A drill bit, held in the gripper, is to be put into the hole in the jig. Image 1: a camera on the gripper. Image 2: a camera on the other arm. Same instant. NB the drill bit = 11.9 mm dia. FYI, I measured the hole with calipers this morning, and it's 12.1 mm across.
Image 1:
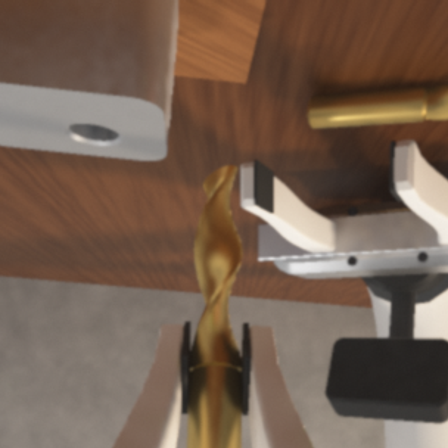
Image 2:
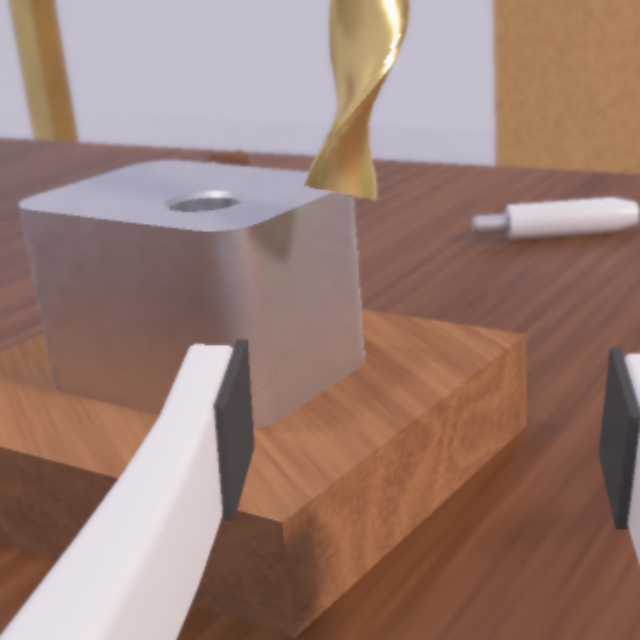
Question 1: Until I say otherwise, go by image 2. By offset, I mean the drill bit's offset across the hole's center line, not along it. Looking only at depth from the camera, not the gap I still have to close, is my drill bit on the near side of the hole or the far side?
It's on the near side.

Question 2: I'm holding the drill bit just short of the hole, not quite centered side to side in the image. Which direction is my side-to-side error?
Rightward.

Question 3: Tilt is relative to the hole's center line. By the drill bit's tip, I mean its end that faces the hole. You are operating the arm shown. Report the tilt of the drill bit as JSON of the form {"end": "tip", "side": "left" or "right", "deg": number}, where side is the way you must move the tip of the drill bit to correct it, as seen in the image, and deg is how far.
{"end": "tip", "side": "right", "deg": 14}

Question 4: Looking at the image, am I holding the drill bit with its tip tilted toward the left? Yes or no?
Yes

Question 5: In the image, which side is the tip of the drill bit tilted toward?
Left

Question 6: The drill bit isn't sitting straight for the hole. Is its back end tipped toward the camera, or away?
Away

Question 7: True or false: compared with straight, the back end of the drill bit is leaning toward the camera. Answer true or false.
false
